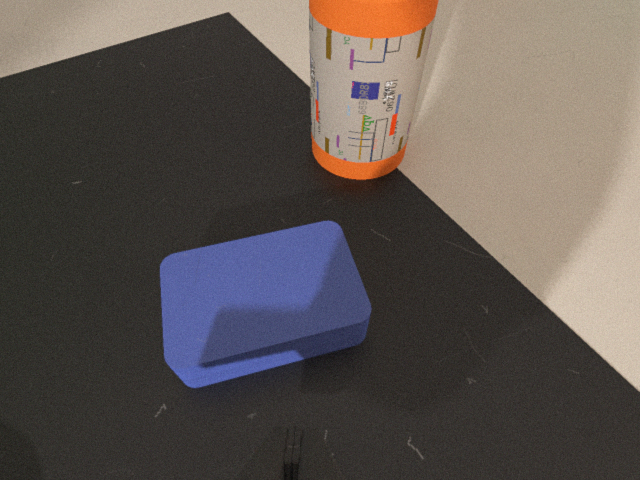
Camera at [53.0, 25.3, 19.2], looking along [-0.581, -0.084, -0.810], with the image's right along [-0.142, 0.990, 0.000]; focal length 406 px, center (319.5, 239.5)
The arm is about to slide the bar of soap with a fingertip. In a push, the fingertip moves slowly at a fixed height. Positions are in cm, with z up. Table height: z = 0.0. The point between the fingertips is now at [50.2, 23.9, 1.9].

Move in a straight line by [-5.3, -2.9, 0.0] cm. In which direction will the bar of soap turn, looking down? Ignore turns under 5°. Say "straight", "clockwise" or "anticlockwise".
clockwise
